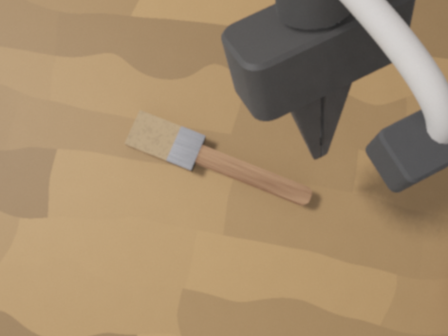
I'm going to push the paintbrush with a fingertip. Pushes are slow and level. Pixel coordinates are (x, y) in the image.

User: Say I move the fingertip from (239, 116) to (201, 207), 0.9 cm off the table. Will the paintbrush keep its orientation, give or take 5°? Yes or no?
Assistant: No
